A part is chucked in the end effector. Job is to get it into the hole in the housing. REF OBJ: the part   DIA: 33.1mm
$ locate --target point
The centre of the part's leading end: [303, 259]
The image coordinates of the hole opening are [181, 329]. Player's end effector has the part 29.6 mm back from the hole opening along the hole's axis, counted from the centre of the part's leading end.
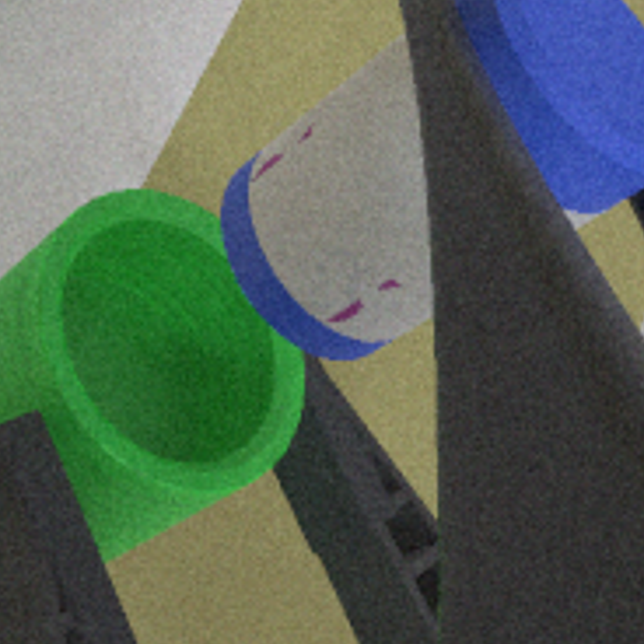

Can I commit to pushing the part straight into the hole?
Yes. It's lined up and straight, so slide it straight in.
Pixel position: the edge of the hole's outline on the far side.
[253, 278]
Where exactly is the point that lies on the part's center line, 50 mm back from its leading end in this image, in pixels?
[552, 82]
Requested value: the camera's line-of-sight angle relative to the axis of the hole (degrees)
43 deg
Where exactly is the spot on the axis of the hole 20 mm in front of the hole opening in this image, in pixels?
[254, 276]
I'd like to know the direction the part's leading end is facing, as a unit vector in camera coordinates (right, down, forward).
[-0.61, 0.55, 0.57]
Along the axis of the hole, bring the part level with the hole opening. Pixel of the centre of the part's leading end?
[190, 339]
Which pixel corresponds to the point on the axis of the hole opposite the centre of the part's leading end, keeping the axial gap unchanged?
[293, 248]
